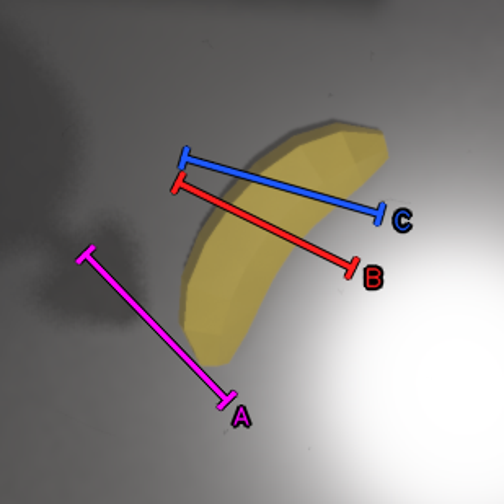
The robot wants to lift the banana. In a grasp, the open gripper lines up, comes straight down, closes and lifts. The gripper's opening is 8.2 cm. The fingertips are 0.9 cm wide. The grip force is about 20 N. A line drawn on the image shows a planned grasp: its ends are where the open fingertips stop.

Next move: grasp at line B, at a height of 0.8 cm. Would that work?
Yes
